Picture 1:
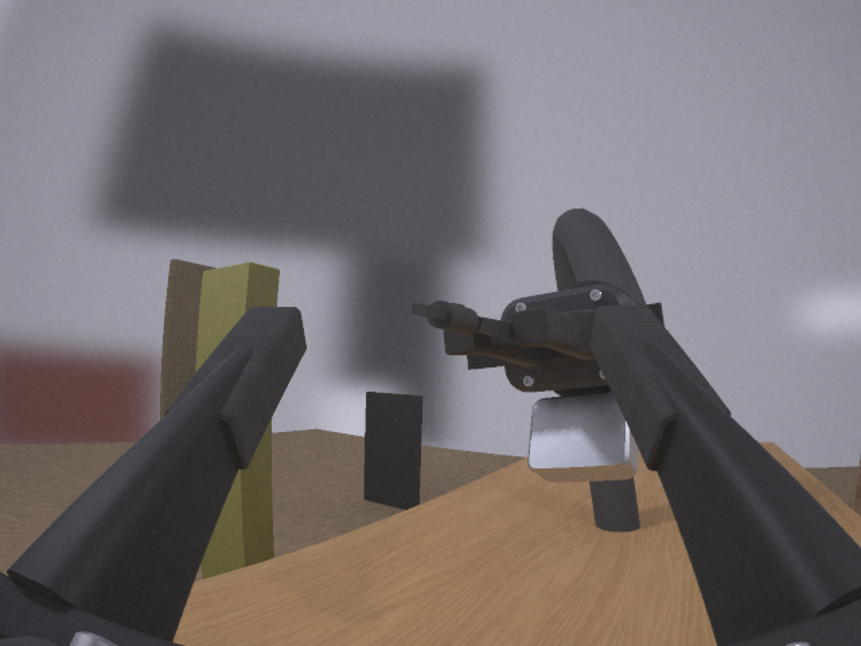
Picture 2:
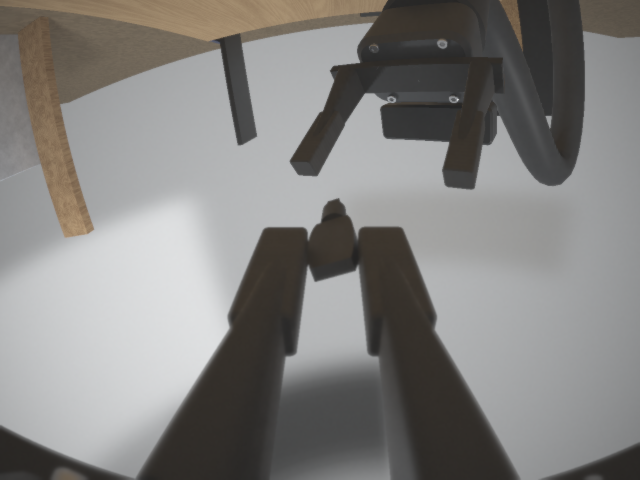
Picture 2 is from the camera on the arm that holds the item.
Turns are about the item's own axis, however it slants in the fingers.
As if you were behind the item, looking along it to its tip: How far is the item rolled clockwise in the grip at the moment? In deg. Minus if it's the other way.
-18
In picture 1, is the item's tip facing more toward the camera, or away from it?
toward
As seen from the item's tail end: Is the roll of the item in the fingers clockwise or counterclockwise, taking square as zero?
counterclockwise
